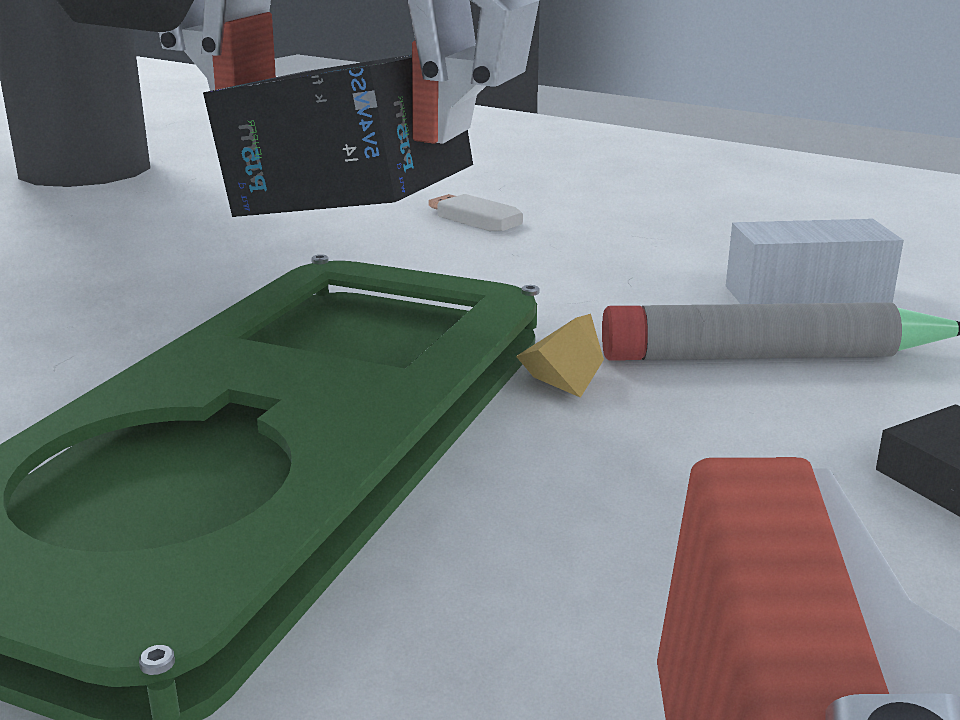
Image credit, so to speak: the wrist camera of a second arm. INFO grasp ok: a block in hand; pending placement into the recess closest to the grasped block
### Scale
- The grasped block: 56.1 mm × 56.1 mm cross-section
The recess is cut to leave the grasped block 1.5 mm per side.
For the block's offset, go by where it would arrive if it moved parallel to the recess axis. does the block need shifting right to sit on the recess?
no
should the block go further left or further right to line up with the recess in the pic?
further left
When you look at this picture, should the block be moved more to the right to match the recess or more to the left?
left
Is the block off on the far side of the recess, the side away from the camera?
Yes
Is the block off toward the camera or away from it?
away
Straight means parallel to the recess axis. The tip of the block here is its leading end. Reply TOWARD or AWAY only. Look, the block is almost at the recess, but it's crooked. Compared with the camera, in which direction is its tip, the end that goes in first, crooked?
TOWARD
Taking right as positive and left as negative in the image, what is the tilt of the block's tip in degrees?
8°
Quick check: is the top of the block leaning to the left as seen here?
Yes.
